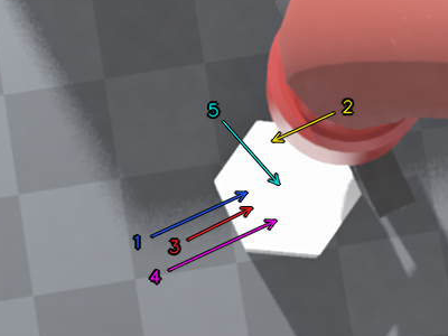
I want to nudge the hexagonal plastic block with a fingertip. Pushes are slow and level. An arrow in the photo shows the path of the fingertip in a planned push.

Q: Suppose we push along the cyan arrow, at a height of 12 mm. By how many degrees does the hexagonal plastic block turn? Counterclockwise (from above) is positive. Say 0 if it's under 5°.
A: 0
